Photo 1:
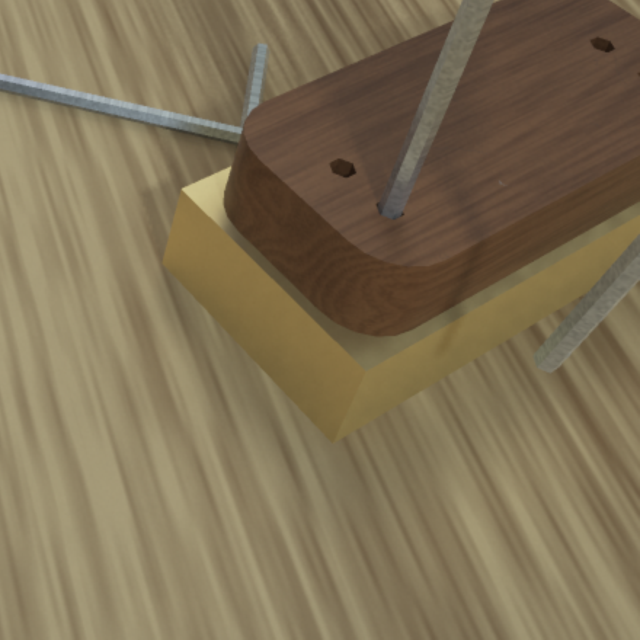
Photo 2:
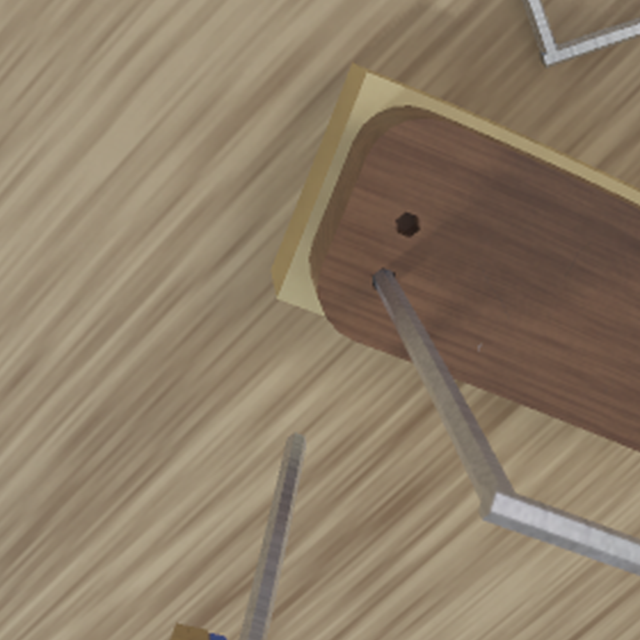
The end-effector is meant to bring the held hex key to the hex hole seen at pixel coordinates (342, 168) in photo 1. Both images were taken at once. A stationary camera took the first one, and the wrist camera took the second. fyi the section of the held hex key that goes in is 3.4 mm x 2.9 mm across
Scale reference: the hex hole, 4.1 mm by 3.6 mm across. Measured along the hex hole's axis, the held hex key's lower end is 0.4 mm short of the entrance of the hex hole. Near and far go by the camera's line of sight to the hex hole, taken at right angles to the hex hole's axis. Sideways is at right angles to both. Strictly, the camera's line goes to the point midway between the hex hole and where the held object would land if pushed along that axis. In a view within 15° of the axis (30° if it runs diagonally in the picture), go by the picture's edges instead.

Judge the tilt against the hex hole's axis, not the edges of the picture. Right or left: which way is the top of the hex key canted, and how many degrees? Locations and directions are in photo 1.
Right, 4.3 degrees
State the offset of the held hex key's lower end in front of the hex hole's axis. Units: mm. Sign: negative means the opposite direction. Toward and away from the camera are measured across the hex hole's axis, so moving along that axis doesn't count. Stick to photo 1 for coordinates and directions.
19.2
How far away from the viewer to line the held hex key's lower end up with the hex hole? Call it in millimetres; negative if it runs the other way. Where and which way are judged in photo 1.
19.2
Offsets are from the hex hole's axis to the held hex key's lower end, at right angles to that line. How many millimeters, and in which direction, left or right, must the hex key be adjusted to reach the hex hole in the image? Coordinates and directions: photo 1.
33.9 mm, left
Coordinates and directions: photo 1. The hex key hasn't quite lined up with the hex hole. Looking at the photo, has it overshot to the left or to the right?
It has overshot to the right.
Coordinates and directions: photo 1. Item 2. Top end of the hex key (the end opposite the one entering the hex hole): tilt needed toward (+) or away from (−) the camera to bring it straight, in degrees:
-10.6°
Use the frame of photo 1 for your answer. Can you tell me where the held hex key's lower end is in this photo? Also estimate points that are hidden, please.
[545, 361]
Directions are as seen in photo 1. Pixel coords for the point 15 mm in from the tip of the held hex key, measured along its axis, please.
[594, 306]
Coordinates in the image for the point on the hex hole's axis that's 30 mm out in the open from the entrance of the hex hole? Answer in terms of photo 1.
[403, 6]
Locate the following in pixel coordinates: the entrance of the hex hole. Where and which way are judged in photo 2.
[407, 224]
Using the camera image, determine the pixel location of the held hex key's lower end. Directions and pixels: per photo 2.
[297, 440]
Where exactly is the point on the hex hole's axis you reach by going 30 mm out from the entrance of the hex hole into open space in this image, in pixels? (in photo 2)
[449, 280]
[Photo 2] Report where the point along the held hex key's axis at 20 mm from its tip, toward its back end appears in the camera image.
[282, 508]
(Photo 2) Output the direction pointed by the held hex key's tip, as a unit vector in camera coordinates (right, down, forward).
[0.23, -0.52, 0.82]
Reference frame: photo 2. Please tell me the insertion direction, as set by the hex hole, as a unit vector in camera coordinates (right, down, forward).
[0.06, -0.45, 0.89]
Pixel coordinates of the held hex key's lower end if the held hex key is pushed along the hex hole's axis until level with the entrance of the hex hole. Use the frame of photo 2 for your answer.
[296, 439]
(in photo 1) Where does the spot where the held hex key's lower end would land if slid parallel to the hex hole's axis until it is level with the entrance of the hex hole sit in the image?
[544, 363]
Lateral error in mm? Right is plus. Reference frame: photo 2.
-28.2 mm
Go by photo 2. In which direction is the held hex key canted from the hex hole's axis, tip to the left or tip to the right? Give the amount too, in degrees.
11.4° right
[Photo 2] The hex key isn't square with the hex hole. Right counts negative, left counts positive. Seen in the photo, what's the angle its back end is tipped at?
11.4°
